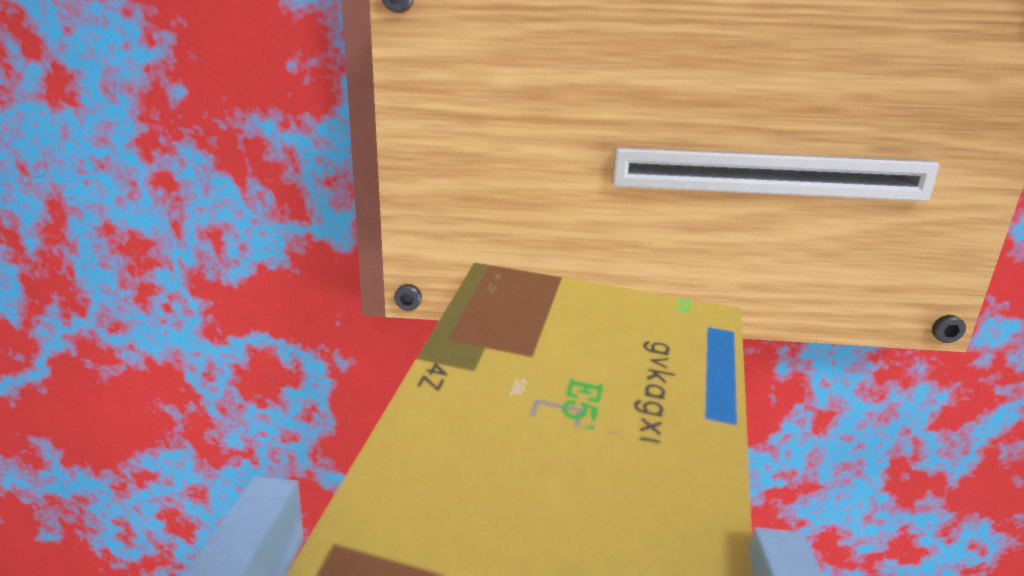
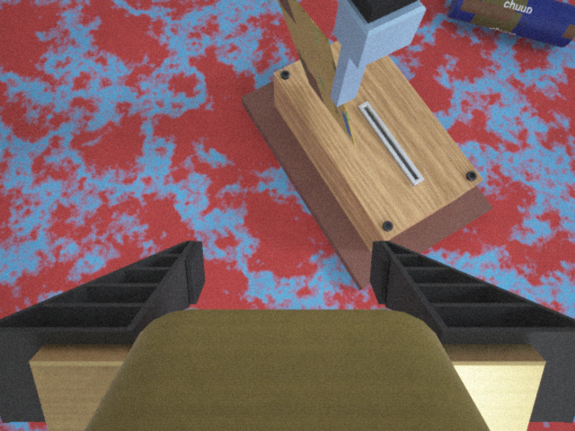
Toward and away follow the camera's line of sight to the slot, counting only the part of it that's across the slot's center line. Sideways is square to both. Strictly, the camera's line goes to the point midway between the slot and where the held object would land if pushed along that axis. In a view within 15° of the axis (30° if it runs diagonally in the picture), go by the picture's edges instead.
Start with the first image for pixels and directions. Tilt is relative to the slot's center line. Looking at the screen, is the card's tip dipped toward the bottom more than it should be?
No
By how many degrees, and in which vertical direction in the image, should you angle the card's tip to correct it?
13° down
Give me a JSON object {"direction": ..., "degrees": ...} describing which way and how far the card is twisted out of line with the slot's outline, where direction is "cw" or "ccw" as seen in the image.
{"direction": "cw", "degrees": 2}
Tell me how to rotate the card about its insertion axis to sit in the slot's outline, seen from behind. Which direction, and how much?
Counterclockwise, 2 degrees
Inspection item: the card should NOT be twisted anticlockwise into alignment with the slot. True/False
False
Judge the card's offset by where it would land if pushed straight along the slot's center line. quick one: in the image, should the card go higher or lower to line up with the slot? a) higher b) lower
a
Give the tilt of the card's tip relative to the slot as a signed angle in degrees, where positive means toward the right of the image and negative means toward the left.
+11°
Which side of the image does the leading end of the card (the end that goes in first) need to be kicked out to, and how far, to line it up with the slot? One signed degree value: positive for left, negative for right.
11°
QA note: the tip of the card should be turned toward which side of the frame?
Left
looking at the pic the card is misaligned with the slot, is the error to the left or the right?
to the left
